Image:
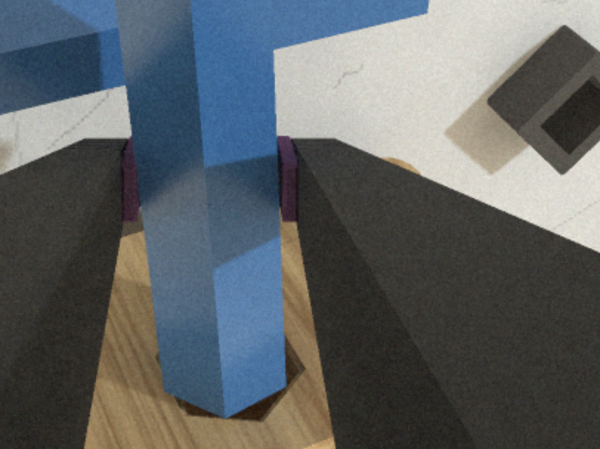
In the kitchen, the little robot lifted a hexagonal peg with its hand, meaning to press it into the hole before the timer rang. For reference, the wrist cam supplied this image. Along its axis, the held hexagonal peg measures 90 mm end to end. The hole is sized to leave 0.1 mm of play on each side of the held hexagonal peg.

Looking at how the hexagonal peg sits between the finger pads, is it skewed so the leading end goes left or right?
right
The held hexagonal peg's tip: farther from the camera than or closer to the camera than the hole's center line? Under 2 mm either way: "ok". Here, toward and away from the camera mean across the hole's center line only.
ok
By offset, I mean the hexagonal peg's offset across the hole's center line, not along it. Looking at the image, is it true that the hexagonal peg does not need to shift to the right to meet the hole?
No
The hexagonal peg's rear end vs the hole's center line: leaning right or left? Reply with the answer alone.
left
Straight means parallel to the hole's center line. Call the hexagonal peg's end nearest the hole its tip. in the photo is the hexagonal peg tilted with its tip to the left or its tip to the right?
right
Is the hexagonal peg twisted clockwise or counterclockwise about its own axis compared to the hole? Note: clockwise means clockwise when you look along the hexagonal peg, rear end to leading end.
clockwise
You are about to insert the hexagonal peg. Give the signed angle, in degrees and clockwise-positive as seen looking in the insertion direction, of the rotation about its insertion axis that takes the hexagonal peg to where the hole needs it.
-23°
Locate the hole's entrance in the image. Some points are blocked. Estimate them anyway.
[229, 362]
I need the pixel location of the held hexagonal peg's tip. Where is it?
[224, 361]
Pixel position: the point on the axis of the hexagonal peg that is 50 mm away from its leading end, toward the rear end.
[205, 124]
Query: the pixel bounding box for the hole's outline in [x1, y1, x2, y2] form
[164, 313, 295, 416]
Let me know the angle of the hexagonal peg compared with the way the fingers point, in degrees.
66°
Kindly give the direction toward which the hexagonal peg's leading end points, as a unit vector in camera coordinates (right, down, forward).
[0.06, 0.85, 0.53]
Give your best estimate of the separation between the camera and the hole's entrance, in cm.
19.2 cm
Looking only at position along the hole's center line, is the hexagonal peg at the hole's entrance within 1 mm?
yes
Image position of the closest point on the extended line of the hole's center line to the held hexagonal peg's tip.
[229, 359]
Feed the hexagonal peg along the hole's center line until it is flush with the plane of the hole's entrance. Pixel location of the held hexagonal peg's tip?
[224, 364]
